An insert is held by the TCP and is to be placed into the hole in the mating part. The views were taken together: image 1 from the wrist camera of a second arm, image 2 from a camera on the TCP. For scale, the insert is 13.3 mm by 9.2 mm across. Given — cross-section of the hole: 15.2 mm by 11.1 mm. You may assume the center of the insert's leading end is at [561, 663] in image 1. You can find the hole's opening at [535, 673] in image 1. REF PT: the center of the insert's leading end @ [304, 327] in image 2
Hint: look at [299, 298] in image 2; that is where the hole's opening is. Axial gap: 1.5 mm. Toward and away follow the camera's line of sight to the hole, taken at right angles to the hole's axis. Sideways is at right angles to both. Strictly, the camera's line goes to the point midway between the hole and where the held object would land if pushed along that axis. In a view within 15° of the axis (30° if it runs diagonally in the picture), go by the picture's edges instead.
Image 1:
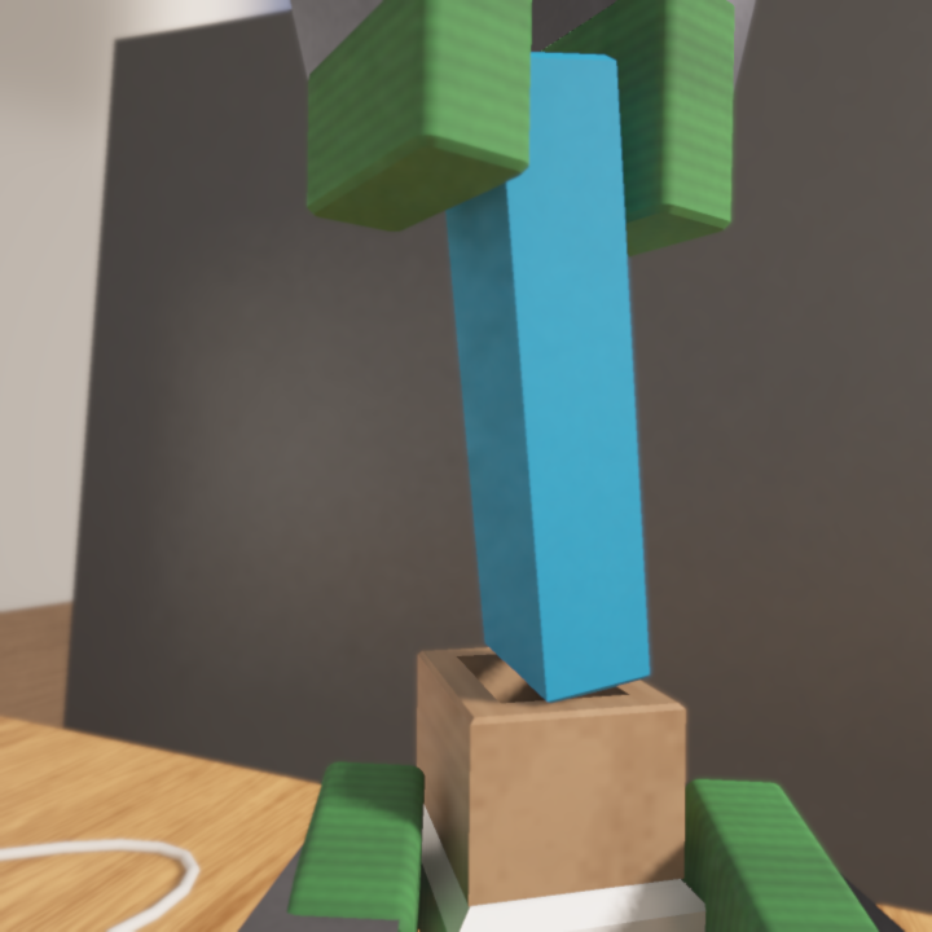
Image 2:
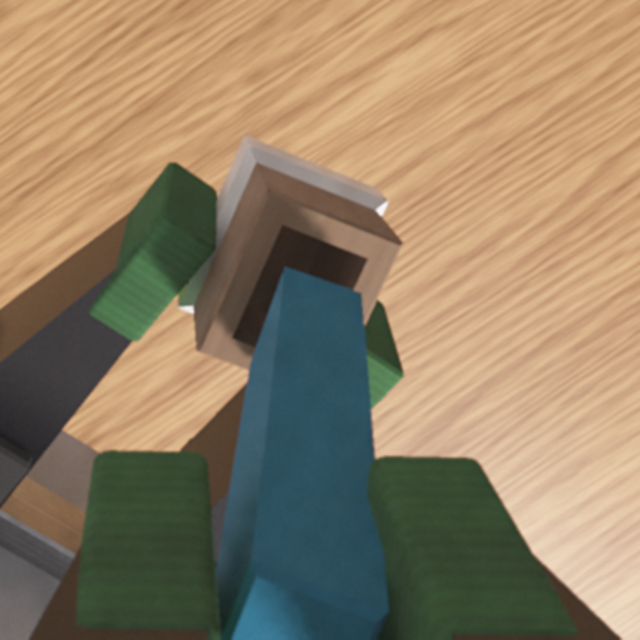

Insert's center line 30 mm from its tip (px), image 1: [535, 314]
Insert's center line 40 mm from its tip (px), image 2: [291, 584]
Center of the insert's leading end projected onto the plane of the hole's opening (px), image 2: [302, 322]
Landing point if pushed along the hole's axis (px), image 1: [561, 680]
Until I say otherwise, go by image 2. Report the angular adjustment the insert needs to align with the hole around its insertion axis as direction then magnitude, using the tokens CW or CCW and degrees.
CW 6
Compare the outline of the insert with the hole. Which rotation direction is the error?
Counterclockwise
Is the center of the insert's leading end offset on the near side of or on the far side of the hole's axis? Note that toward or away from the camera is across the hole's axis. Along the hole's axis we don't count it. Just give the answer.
Far side
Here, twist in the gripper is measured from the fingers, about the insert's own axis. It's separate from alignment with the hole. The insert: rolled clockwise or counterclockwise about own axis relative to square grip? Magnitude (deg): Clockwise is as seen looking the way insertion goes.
Clockwise, 15 degrees
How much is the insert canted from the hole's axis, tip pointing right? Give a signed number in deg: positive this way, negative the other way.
11
